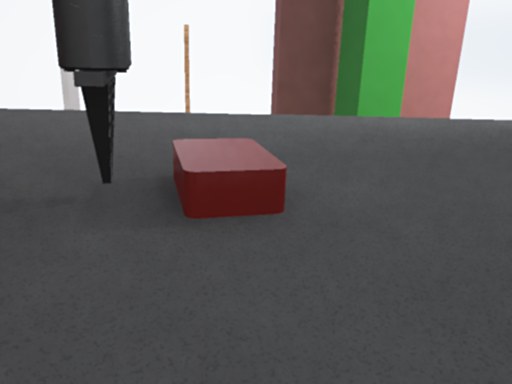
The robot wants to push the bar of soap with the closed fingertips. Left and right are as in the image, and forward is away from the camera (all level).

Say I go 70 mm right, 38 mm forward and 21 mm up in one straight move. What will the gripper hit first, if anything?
The bar of soap
